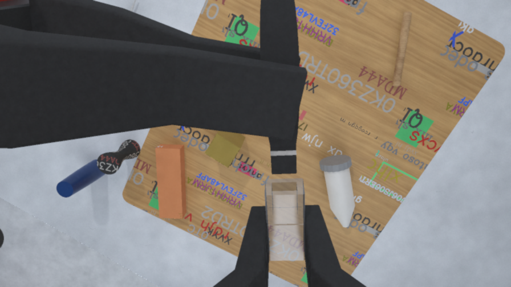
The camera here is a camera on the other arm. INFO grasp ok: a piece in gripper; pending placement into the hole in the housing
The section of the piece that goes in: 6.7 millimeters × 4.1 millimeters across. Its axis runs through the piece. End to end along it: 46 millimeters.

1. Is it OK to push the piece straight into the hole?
Yes. It's lined up and straight, so push it straight in.
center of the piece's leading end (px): (284, 170)
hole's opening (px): (284, 186)
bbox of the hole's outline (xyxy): [271, 181, 297, 191]
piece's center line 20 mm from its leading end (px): (281, 100)
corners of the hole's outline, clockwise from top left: (271, 182), (296, 181), (297, 190), (271, 191)
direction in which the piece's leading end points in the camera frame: [0.07, 0.90, 0.43]
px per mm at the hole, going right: 3.6
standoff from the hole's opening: 5 mm
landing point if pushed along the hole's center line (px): (284, 186)
